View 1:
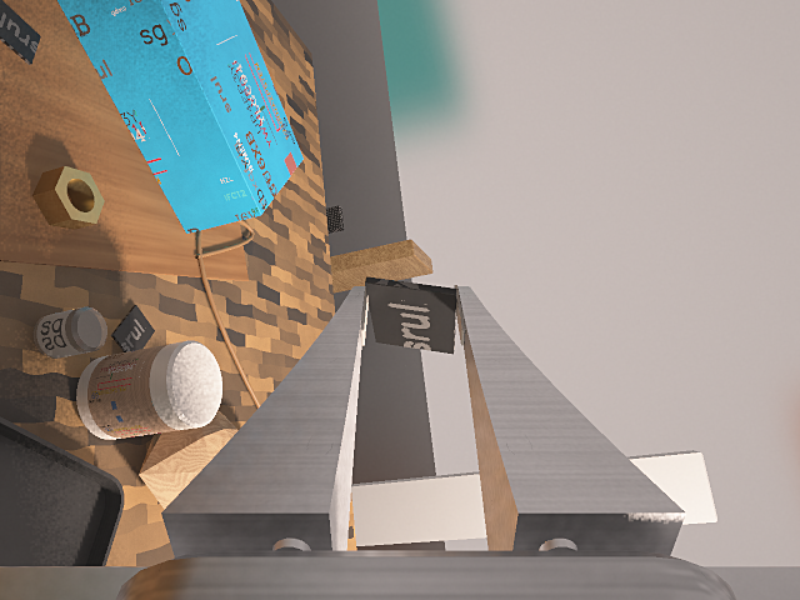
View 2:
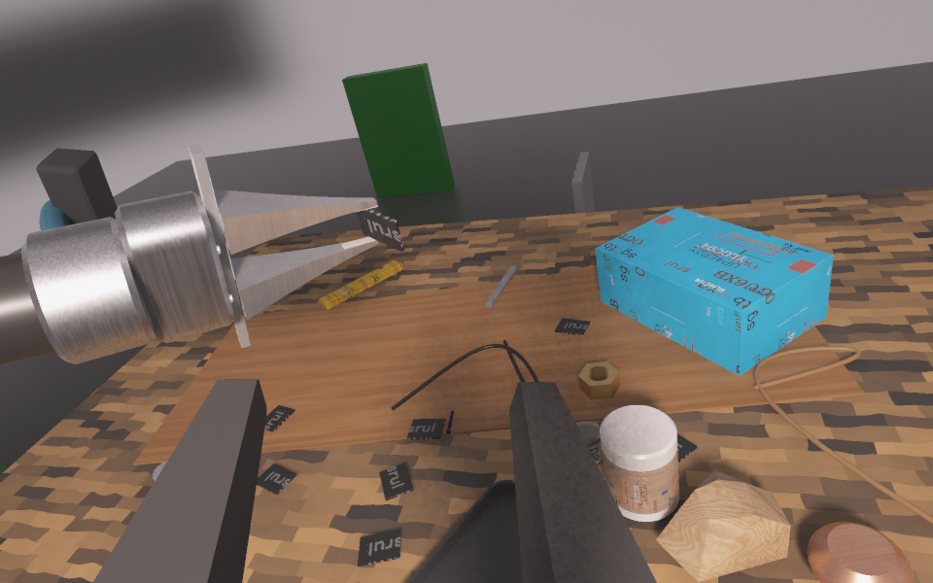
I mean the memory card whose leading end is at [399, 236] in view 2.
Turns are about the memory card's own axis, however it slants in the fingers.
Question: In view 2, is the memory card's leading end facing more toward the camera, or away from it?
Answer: Toward
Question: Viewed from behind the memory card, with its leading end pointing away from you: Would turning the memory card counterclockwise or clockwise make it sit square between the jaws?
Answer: Counterclockwise
